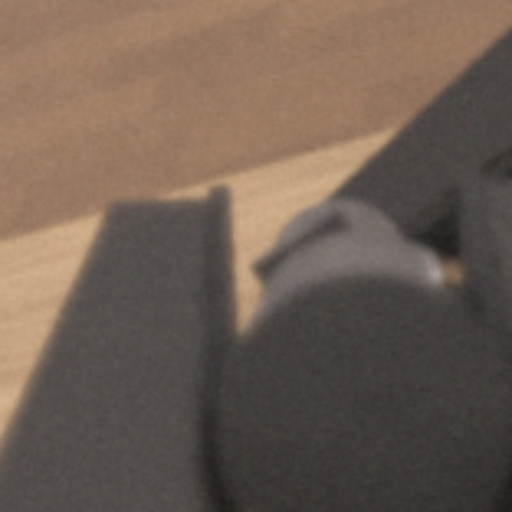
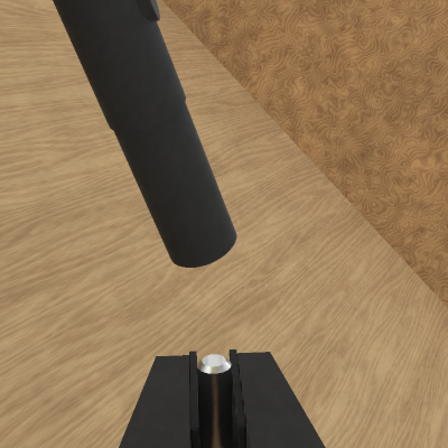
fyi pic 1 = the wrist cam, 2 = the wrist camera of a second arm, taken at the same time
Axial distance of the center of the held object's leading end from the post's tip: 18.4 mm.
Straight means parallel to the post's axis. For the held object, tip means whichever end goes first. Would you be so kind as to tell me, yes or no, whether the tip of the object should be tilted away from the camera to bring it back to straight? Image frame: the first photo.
No
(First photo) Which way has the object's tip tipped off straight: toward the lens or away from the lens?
Away from the lens, by 20°.
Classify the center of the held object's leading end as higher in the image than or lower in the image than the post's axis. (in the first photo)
Lower
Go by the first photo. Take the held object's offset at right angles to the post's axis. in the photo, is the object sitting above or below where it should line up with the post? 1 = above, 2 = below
2
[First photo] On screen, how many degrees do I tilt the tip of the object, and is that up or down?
4°, down
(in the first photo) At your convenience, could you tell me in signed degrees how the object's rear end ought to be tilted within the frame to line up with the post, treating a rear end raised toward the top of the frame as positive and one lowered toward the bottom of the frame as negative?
+4°
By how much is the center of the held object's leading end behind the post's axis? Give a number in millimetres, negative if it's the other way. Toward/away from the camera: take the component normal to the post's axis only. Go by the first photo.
-0.4
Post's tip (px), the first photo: [406, 275]
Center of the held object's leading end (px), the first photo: [338, 269]
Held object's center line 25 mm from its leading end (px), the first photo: [344, 301]
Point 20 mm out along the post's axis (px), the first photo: [332, 251]
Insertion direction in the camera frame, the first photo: [0.23, 0.19, 0.95]
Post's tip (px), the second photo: [213, 360]
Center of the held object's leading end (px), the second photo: [203, 246]
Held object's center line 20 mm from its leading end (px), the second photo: [154, 127]
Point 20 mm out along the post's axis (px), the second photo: [210, 238]
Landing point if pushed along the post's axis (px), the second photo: [207, 358]
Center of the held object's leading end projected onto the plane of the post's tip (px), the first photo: [406, 289]
